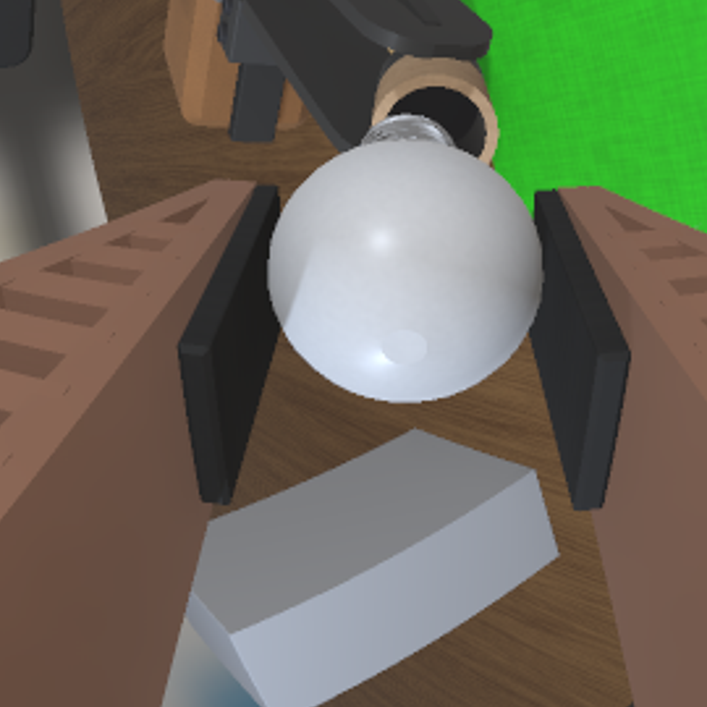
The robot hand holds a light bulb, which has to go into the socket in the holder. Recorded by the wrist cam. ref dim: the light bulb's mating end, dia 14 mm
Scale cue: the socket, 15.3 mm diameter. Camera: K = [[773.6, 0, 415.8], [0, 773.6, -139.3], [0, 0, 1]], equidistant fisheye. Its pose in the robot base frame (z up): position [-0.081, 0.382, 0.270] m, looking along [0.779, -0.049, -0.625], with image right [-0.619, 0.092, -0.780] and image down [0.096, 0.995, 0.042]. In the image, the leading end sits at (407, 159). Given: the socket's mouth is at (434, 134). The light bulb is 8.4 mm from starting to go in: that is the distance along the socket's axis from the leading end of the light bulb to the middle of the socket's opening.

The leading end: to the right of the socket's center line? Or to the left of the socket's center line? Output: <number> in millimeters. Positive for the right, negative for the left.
-4
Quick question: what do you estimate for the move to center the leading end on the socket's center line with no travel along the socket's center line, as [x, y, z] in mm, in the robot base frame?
[-2.5, -0.1, -3.1]
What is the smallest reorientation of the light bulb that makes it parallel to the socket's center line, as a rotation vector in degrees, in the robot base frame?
[0, 0, 0]
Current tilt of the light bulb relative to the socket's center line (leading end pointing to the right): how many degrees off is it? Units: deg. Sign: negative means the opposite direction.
0.0
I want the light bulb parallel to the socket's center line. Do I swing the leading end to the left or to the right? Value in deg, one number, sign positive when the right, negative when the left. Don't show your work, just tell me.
0.0
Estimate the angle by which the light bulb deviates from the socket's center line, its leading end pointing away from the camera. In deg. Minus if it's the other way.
0.0
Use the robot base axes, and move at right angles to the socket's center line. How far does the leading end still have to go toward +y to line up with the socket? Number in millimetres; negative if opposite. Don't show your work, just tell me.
0
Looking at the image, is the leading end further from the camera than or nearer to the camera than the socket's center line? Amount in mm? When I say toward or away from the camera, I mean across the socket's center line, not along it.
0 mm
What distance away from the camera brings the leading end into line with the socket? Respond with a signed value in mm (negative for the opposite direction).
0
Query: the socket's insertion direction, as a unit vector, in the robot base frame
[0.78, -0.05, -0.62]
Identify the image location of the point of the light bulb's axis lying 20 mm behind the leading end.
(406, 224)
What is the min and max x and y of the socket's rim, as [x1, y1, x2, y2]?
[382, 86, 486, 181]
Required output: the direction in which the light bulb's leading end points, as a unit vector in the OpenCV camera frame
[0.00, 0.00, 1.00]
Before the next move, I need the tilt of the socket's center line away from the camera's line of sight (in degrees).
20.6
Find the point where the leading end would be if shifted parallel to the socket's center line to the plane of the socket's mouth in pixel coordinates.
(408, 137)
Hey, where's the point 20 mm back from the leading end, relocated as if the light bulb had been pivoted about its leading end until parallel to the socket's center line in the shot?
(406, 224)
